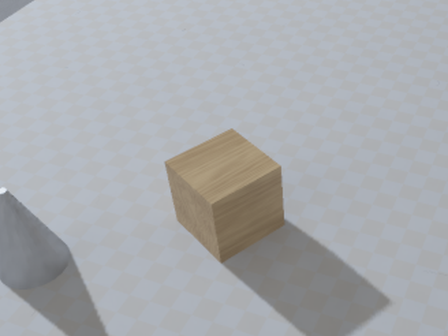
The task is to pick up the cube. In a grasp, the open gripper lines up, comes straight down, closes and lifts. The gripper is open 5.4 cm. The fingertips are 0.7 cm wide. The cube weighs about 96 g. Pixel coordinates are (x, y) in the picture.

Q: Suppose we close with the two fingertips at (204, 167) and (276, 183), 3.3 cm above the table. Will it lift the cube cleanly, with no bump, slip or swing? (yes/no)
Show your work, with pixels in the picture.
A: Way in: a finger hits the cube at (273, 162).
Answer: no
